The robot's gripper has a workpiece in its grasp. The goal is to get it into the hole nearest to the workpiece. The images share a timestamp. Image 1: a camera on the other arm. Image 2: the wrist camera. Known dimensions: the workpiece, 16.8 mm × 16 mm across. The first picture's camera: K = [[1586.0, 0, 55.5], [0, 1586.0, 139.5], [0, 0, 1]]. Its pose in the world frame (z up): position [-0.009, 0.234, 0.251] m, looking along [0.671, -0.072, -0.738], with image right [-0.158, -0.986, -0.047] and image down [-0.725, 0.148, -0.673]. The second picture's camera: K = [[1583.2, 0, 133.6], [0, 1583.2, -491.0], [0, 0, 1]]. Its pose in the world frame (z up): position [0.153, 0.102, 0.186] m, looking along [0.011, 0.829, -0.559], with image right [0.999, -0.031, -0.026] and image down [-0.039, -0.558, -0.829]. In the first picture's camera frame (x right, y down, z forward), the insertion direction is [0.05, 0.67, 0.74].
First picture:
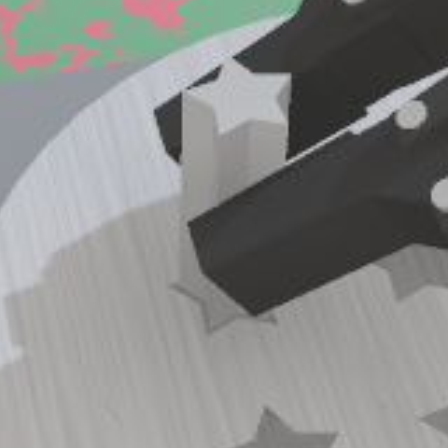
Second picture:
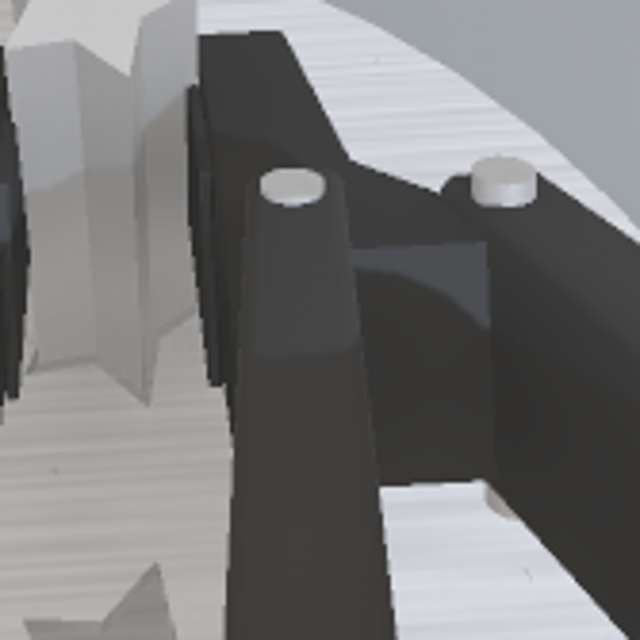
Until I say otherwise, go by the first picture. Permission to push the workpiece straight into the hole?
Yes. It's lined up and straight, so guide it straight in.
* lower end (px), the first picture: (229, 290)
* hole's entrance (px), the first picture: (229, 290)
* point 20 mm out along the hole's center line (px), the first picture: (233, 216)
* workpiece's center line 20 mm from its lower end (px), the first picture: (234, 215)
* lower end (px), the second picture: (111, 306)
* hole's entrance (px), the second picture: (111, 307)
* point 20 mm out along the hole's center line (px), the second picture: (103, 189)
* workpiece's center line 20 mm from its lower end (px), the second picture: (103, 189)
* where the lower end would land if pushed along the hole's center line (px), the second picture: (111, 307)
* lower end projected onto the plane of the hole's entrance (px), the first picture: (229, 290)
